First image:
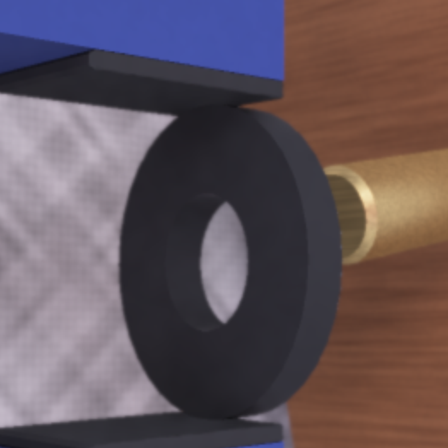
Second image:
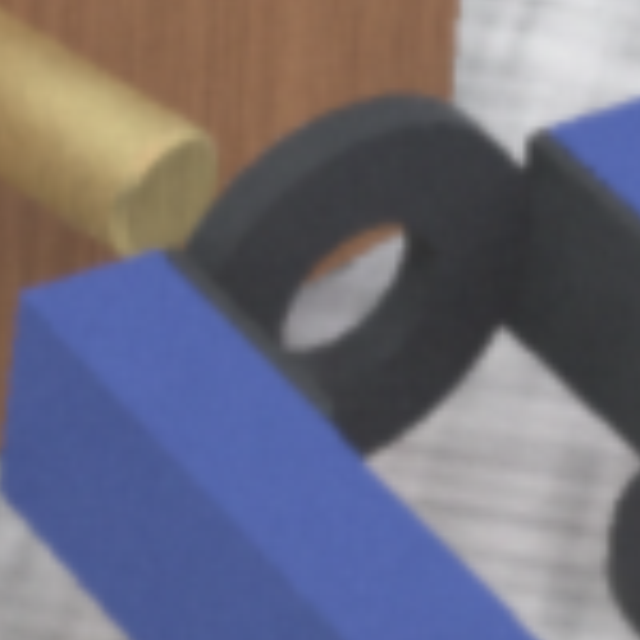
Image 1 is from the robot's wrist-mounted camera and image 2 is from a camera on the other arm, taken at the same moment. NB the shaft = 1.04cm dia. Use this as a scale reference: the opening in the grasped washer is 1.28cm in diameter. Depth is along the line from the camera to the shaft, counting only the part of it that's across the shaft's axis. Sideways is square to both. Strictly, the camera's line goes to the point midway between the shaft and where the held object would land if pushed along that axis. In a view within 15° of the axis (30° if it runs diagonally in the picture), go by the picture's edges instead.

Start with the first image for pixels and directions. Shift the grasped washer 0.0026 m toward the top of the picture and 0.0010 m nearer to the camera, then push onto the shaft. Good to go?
Not yet. Tilt the grasped washer's tail end 10.9° toward the bottom of the picture and 3.0° nearer to the camera, pivoting on its leading end. Then make that move, and slide it straight on.
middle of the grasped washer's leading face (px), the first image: (240, 263)
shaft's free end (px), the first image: (334, 216)
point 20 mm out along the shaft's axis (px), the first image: (182, 246)
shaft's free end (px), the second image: (171, 198)
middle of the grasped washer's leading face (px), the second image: (327, 272)
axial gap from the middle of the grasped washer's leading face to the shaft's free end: 0.0128 m
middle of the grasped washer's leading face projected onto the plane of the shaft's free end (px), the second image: (199, 193)
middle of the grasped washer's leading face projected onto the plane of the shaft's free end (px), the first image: (332, 242)
